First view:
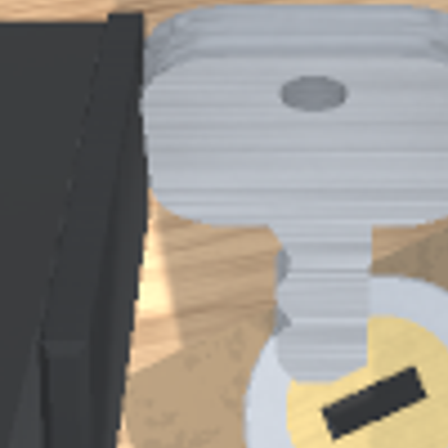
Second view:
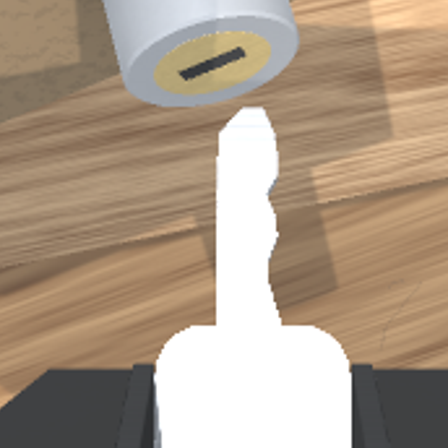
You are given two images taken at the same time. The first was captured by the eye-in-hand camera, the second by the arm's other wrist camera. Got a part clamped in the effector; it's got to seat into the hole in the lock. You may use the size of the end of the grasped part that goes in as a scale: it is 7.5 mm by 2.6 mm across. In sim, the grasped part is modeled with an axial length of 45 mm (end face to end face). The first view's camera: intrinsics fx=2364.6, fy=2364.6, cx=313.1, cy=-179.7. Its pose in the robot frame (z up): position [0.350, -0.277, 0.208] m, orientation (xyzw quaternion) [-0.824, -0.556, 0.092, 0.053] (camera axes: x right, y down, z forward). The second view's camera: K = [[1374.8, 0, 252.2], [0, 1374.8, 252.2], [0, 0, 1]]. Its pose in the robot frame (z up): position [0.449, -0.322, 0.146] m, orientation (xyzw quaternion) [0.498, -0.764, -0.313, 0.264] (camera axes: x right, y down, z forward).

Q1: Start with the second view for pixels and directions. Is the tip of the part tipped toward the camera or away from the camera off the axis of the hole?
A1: toward
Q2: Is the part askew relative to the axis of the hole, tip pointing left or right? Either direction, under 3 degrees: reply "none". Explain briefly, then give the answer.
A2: Tip at (252, 112)
30 mm back along its center line: (252, 380)
If it were straight, that would be at (323, 365)
The difference has a component of 72.8 px left
At about 9.57 px/mm, that's 72.8 / 9.57 = 7.6 mm
Its back end leans asin(7.6 / 30) = 15° that way, so its tip points right
Final answer: right
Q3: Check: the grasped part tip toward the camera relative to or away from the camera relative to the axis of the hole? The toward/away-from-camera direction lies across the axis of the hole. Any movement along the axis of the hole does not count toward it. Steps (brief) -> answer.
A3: The second view: tip at (252, 112), hole at (212, 63)
The first view: tip at (313, 367), hole at (373, 403)
Let g be the gap along the axis, d the offset away from the second view's camera, and s the offset to the right in the second view
s ≈ 2.9 mm
In the second view it looks 6.3 mm out along the axis: 0.89 g + 0.46 d = 6.3
In the first view it looks 4.6 mm out along the axis: 0.39 g + 0.83 d + 0.41 s = 4.6
Solving: g = 6.5 mm, d = 1.0 mm
Final answer: away
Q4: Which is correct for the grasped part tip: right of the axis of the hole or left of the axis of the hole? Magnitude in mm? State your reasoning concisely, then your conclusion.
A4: Tip at (252, 112), hole at (212, 63)
Gap along the axis ≈ 6.6 mm
Pushed straight in, it lands at (238, 61)
Its miss has a component of 25.4 px right
Scale that way ≈ 8.91 px/mm
Offset = 25.4 / 8.91 = 2.9 mm
Final answer: right, 2.9 mm
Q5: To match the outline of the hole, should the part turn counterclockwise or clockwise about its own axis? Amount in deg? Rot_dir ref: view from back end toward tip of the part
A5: counterclockwise, 20 degrees
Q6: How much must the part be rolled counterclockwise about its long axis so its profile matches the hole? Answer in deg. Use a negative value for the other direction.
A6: 20
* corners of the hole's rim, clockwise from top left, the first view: (319, 408), (414, 364), (428, 397), (333, 441)
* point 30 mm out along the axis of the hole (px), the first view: (267, 250)
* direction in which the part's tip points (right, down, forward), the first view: [0.00, 0.61, 0.79]
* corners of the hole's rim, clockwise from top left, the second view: (176, 72), (239, 46), (248, 55), (186, 81)
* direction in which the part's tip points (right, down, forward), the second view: [0.00, -0.97, 0.26]
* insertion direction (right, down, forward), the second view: [-0.25, -0.91, 0.33]
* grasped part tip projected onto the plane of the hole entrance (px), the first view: (335, 396)
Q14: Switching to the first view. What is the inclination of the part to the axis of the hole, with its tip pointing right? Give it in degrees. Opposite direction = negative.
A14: -14
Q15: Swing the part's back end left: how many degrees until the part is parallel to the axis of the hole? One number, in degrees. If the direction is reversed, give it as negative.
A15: 14
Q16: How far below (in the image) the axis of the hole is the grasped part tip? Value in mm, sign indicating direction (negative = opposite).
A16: -0.7
